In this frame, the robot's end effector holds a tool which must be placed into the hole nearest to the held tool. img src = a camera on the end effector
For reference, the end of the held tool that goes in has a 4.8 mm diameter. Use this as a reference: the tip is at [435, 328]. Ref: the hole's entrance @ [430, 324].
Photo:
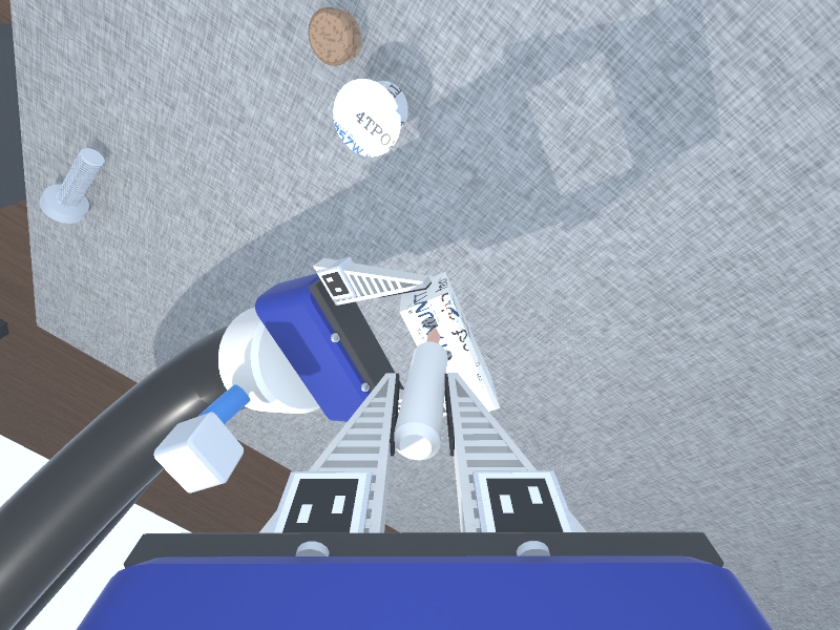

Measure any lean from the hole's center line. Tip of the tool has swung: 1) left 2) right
2
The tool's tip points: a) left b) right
b
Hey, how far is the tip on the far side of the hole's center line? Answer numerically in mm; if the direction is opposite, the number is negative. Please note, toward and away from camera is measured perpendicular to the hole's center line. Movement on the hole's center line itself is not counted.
-1
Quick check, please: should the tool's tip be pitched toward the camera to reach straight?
Yes
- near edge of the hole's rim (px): [429, 318]
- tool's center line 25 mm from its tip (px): [429, 360]
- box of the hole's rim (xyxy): [423, 318, 436, 329]
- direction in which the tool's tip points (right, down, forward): [0.11, -0.40, 0.91]
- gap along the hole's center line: 5 mm
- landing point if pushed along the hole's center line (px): [434, 322]
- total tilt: 6 degrees
